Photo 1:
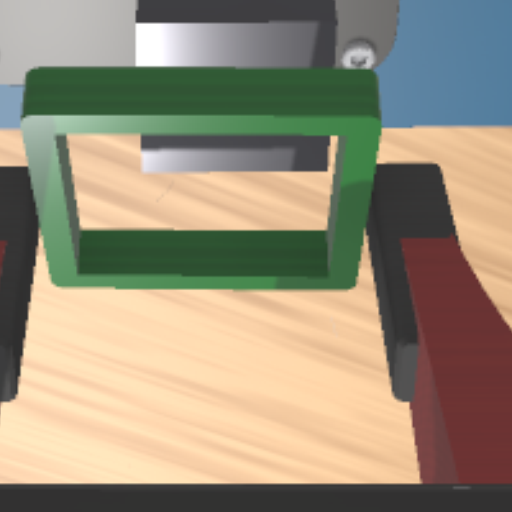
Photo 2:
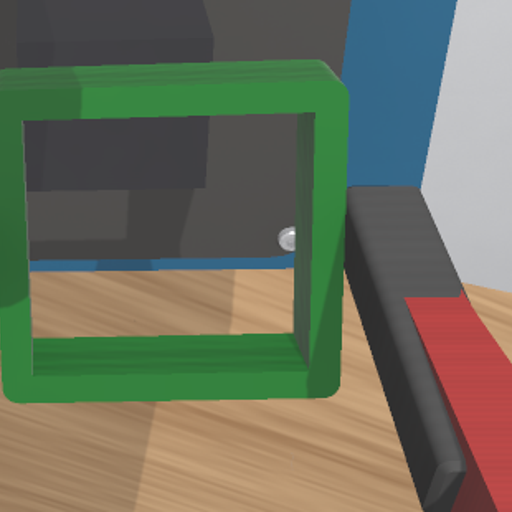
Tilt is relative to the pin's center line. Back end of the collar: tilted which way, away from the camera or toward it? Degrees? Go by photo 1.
Away from the camera, 14.9°
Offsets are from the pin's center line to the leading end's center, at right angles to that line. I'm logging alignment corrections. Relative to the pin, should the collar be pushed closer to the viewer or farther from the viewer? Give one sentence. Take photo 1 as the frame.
It should be pushed farther from the viewer.
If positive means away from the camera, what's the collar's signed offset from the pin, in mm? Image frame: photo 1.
-2.4 mm
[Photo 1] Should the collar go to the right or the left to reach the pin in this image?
The right
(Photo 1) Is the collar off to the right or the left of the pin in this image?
The left
